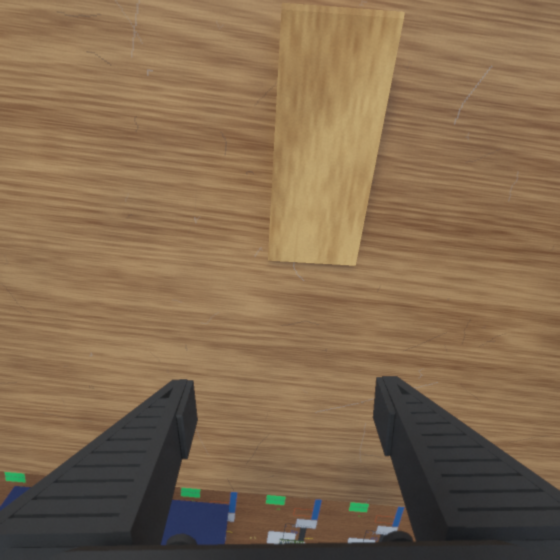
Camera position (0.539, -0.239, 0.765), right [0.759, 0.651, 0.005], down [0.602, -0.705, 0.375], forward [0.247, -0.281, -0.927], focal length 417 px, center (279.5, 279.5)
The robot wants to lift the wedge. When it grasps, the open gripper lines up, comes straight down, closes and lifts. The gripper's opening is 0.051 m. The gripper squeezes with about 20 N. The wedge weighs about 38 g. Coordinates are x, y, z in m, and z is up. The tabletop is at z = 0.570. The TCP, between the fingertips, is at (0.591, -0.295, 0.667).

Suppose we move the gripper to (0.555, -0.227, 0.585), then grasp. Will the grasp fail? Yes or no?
No

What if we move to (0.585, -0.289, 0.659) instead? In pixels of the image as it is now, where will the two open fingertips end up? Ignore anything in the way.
(198, 359) and (370, 357)

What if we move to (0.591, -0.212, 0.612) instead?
(366, 153) and (511, 151)

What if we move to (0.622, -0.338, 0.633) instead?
(210, 453) and (334, 451)

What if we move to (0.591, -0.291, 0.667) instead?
(205, 390) and (385, 387)
